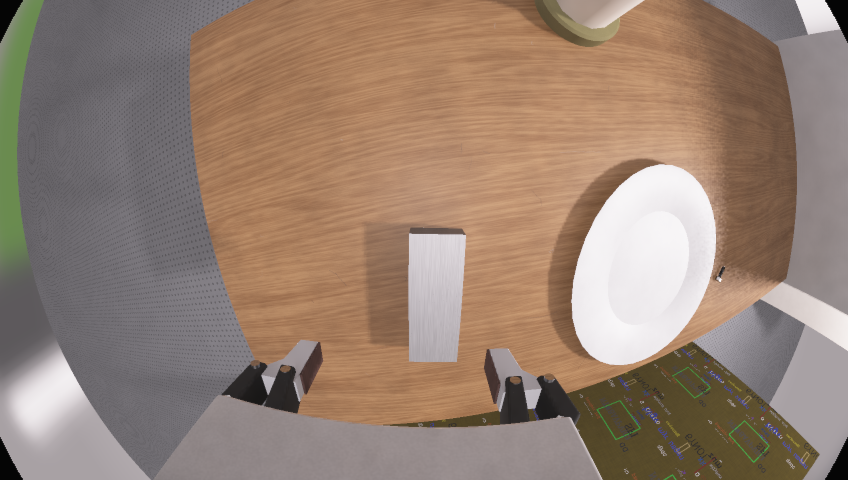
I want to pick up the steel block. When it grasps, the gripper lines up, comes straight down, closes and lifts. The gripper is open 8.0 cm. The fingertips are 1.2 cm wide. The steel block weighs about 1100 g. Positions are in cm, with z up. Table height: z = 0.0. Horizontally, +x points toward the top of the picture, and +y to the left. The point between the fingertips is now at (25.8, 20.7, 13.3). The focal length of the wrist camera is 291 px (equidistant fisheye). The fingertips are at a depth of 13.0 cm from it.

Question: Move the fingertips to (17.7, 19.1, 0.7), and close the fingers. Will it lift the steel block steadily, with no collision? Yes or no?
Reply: No

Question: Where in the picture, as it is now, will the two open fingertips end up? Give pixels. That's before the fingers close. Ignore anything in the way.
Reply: (389, 346) and (470, 347)
